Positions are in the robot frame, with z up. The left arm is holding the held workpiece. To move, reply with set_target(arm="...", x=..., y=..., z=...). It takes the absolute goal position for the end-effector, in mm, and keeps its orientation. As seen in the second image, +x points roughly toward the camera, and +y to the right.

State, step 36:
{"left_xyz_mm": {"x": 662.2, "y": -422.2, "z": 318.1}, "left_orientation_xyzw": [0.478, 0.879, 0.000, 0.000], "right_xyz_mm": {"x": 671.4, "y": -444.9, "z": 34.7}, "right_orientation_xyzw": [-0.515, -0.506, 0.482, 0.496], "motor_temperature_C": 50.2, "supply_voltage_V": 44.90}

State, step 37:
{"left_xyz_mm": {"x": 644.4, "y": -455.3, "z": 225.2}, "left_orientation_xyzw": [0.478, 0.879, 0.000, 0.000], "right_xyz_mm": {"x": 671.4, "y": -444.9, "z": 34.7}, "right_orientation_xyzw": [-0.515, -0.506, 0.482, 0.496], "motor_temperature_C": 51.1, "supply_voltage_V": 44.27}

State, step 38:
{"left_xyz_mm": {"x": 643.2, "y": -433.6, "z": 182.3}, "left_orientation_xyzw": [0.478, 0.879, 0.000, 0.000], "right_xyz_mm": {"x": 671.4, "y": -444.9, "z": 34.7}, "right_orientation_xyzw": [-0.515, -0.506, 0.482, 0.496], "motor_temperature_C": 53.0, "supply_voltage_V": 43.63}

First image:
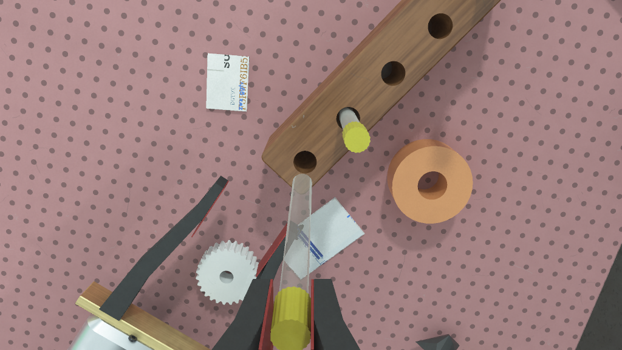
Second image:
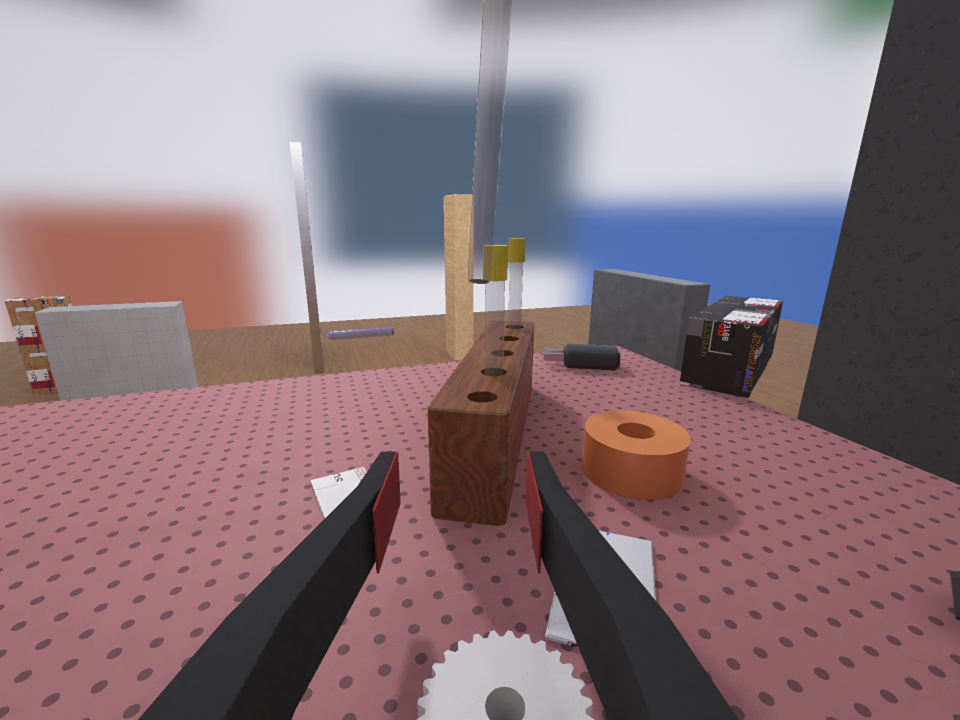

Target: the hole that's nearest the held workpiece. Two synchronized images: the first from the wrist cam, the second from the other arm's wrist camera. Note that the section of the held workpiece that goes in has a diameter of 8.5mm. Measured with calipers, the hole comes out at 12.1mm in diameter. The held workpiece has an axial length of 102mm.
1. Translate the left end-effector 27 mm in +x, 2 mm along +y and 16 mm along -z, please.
set_target(arm="left", x=670.2, y=-431.6, z=166.3)
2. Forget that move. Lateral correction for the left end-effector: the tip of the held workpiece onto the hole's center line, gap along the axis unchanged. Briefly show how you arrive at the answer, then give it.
Now at {"x": 643.2, "y": -433.6, "z": 182.3}
Move by {"x": 1.3, "y": 1.5, "z": 0.0}
x: 643.2 + 1.3 = 644.5
y: -433.6 + 1.5 = -432.1
z: 182.3 + 0.0 = 182.3
Answer: set_target(arm="left", x=644.5, y=-432.1, z=182.3)
